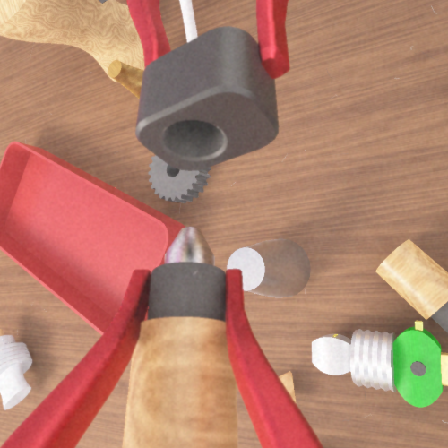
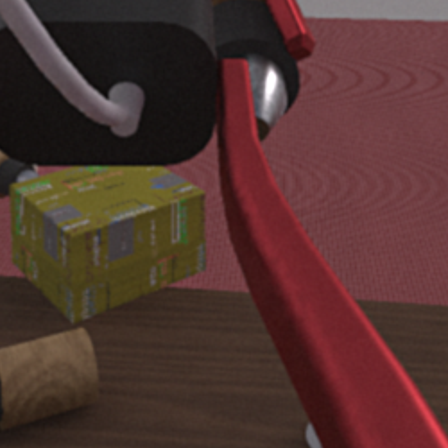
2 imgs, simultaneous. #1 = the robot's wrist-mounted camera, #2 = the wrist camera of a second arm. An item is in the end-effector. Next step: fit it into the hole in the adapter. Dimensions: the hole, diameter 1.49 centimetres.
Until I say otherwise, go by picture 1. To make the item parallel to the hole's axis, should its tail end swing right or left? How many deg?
0°
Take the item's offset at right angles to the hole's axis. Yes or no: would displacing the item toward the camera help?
Yes
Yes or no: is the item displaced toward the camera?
No
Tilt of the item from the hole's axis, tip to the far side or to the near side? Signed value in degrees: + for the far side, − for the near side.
0
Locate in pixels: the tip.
(190, 231)
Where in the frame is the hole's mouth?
(193, 142)
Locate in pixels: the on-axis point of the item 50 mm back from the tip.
(182, 419)
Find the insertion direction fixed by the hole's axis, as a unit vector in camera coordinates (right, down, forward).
[0.00, -0.87, 0.49]
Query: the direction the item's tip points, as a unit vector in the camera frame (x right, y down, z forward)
[0.00, -0.87, 0.50]
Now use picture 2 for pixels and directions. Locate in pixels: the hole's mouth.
(133, 23)
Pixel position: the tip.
(251, 130)
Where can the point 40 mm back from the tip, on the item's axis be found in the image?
(237, 14)
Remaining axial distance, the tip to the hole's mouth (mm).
8.1 mm
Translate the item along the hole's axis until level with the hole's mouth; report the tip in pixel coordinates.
(255, 160)
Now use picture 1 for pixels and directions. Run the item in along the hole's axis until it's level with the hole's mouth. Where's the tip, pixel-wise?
(191, 207)
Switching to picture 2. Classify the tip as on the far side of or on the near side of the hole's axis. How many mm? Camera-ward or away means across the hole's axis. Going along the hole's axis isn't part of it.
Far side, 27.8 mm
